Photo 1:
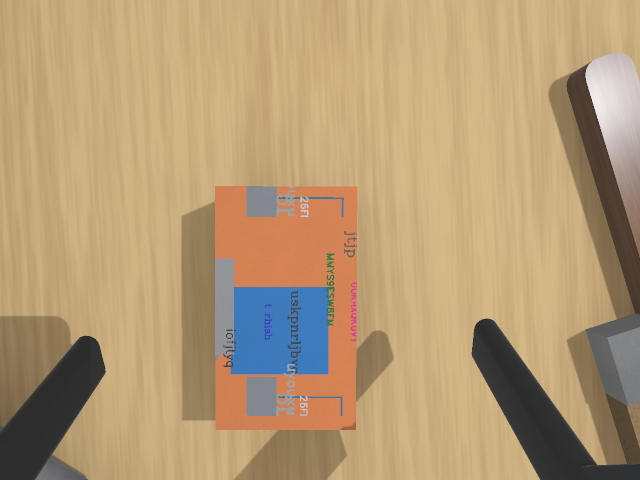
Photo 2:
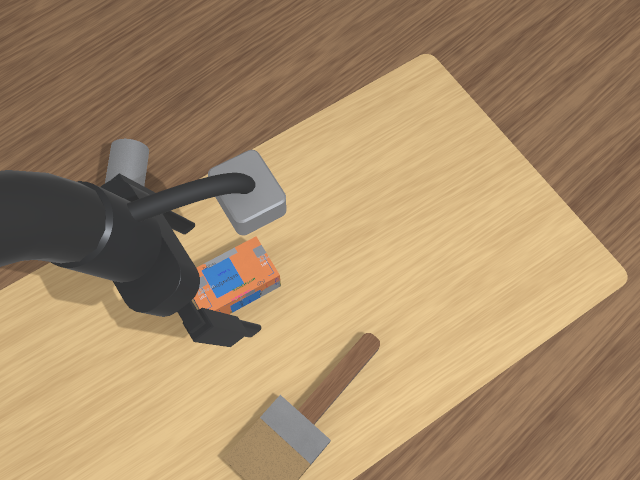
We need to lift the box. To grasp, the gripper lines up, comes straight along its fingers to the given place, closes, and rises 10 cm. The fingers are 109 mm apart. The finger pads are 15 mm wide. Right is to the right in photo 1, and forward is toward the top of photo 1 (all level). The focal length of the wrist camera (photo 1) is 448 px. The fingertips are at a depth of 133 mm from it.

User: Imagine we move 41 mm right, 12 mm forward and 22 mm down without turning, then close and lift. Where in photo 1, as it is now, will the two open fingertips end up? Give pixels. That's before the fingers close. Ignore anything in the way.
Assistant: (252, 302) and (567, 288)

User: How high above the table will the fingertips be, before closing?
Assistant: 17 mm

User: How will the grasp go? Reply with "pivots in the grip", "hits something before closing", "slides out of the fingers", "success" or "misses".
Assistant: hits something before closing

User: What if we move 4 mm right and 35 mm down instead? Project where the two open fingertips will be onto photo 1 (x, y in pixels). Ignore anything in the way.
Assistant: (158, 327) and (448, 315)

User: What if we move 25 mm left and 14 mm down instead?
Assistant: (48, 342) and (382, 328)

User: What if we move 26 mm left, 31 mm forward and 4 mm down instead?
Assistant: (24, 249) and (383, 234)
